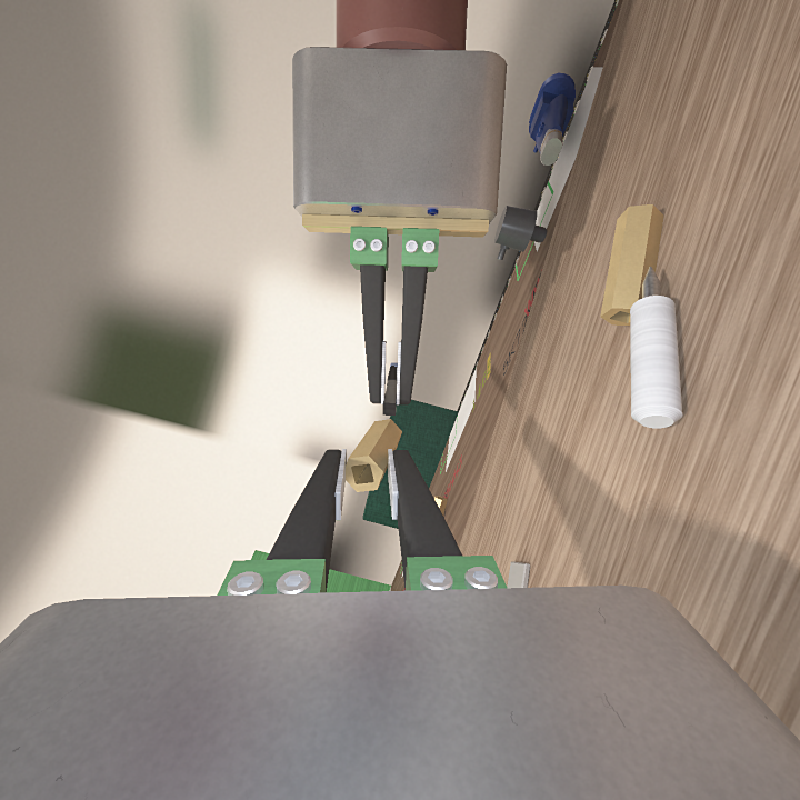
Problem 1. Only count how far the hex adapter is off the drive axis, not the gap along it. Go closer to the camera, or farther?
Closer.

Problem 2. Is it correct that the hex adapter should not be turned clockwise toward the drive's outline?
No

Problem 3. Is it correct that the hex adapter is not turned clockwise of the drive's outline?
Yes

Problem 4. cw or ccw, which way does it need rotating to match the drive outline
cw

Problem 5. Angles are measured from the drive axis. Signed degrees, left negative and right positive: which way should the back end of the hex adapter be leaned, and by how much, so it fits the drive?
+8°

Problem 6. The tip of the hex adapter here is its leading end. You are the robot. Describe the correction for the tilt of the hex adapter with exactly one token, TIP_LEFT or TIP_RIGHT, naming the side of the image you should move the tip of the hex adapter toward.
TIP_LEFT
